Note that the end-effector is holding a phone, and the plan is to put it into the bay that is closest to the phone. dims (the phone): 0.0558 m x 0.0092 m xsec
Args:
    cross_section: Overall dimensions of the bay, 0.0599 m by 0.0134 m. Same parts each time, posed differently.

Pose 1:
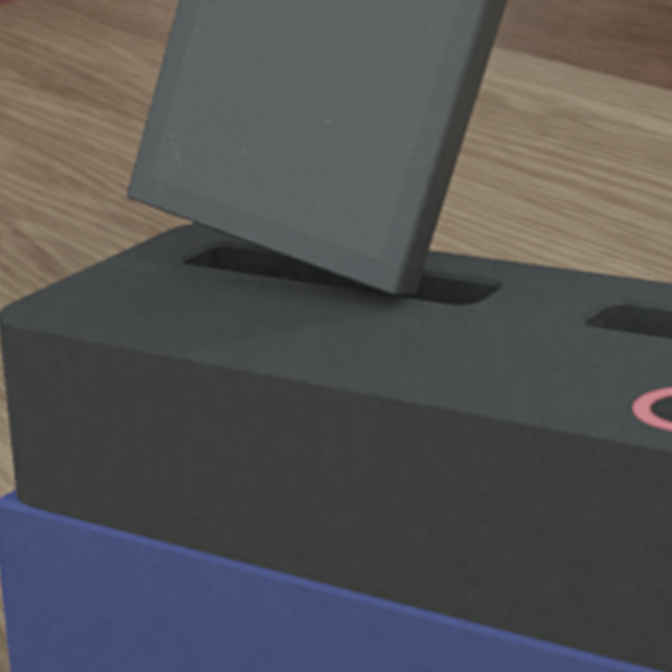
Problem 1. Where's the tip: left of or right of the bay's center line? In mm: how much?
11.7 mm left
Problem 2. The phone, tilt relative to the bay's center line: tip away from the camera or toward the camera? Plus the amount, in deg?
8.7° toward
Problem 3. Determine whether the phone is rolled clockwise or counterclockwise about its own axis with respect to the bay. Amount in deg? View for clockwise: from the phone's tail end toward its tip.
3.2° counterclockwise
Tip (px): (265, 244)
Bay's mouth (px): (334, 271)
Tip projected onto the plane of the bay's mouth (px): (267, 283)

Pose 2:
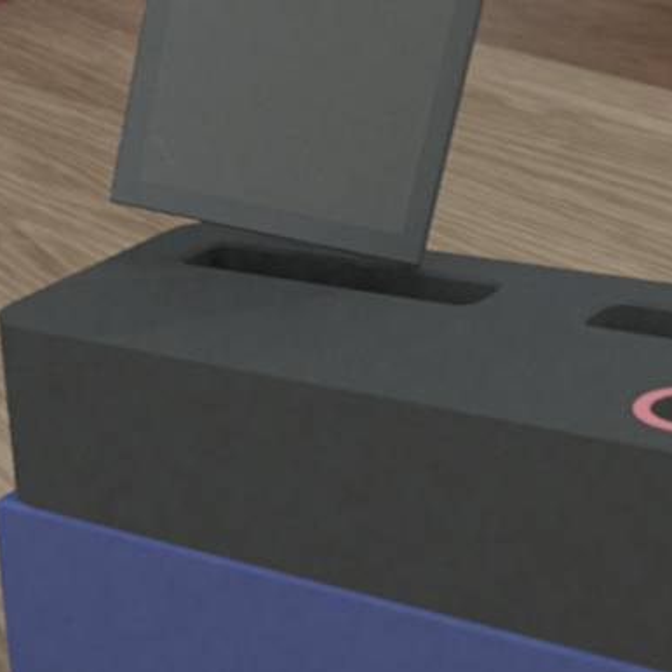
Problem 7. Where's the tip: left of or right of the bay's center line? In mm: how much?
11.9 mm left
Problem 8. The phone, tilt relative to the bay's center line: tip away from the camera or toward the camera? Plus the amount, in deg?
6.5° toward
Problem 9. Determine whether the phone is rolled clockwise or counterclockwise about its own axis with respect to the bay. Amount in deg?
28.1° counterclockwise
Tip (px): (265, 230)
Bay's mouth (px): (334, 271)
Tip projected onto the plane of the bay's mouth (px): (267, 275)

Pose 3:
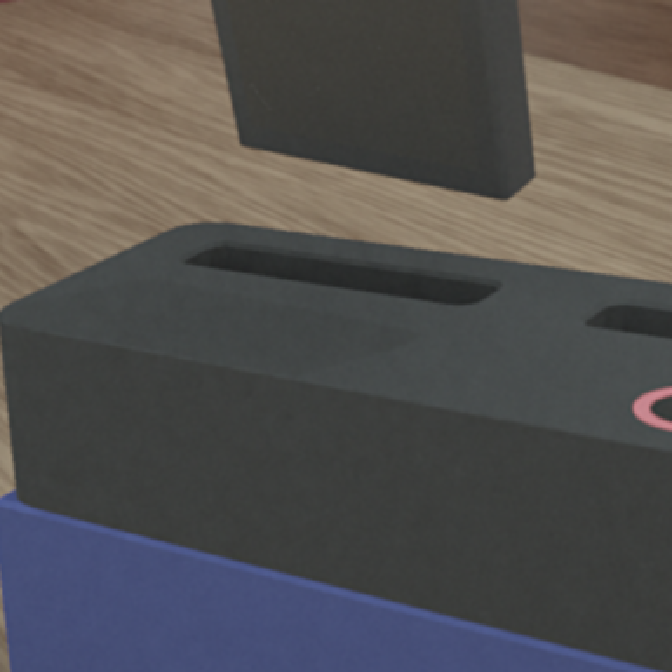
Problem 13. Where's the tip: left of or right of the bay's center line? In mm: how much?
8.4 mm right
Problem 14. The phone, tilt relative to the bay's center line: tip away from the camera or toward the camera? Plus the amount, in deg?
13.1° away
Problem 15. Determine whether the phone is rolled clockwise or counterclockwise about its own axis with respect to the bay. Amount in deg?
6.9° clockwise
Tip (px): (380, 160)
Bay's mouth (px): (334, 271)
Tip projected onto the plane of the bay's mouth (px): (383, 288)

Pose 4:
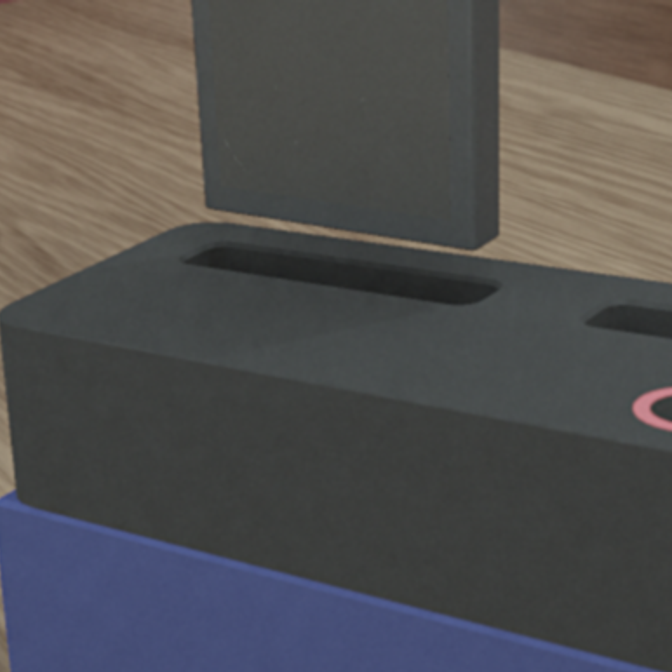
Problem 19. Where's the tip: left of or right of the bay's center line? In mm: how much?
2.4 mm right
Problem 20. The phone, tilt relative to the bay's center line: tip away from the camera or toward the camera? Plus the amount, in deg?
2.3° away
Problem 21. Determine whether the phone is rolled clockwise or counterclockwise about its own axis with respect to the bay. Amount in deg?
1.3° clockwise
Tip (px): (346, 221)
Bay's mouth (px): (334, 271)
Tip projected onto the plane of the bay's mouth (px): (348, 272)

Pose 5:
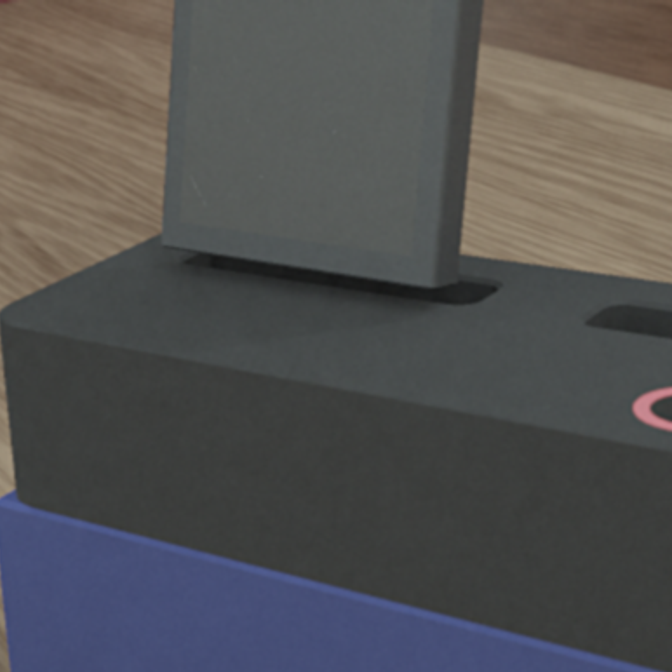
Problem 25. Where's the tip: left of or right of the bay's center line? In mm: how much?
5.4 mm left
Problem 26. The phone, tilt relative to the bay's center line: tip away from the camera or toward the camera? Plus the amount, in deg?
9.0° toward
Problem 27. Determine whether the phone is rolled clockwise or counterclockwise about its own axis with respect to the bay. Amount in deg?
0.3° counterclockwise
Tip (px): (303, 264)
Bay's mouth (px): (334, 271)
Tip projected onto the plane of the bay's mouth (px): (304, 285)

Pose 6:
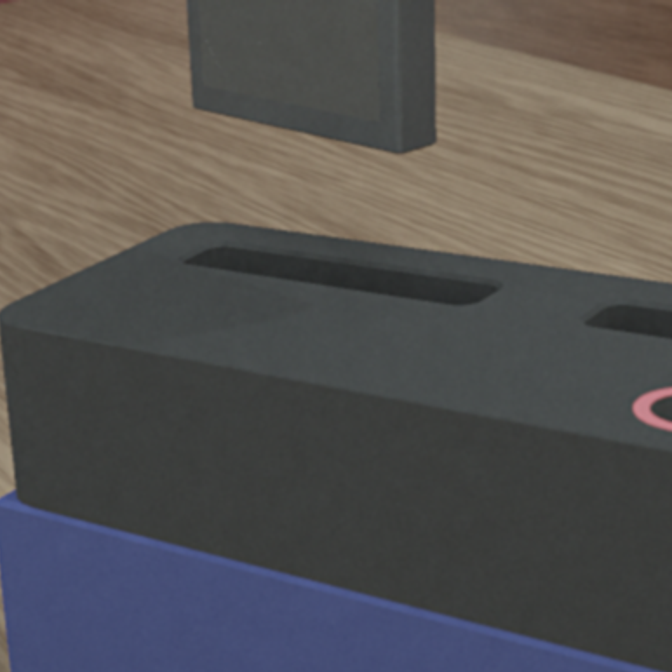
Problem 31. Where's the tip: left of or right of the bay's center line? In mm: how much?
3.7 mm left
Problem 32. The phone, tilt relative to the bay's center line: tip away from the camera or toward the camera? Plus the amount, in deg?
0.0°
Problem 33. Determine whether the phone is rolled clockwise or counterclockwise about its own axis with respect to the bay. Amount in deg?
16.2° clockwise
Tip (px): (307, 125)
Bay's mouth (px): (334, 271)
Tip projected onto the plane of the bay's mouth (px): (312, 257)

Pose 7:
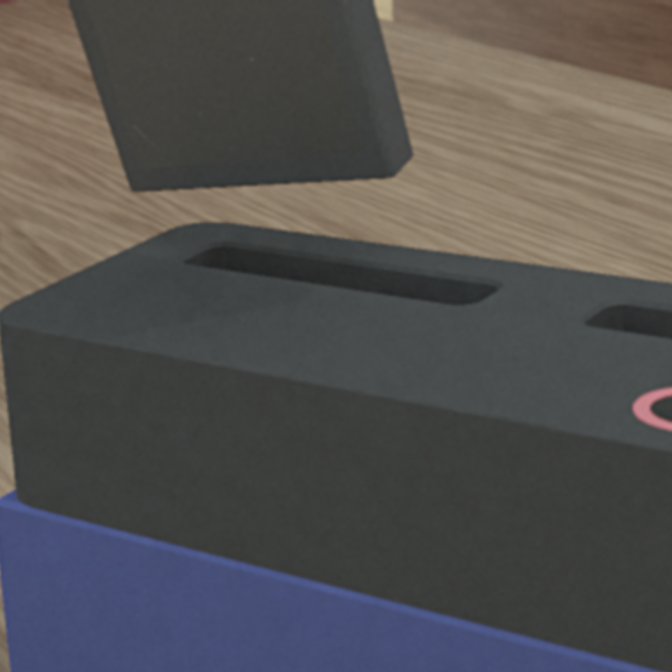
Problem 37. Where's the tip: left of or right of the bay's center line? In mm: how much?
11.2 mm left
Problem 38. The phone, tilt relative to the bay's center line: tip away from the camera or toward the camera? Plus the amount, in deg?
6.7° away
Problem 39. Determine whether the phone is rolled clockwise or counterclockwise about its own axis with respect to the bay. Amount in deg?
3.4° counterclockwise
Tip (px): (267, 175)
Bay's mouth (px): (334, 271)
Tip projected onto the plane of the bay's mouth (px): (270, 259)

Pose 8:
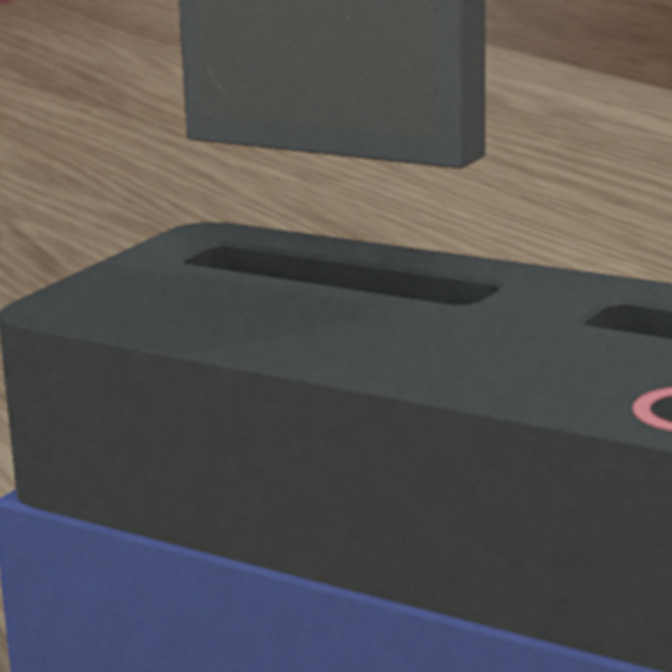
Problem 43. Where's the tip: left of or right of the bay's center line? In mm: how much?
0.0 mm
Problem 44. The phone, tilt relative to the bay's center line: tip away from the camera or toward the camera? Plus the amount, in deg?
0.0°
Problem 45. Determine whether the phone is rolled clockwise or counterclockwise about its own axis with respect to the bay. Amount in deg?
0.0°
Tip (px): (330, 147)
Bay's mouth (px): (334, 271)
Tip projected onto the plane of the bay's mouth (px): (334, 271)
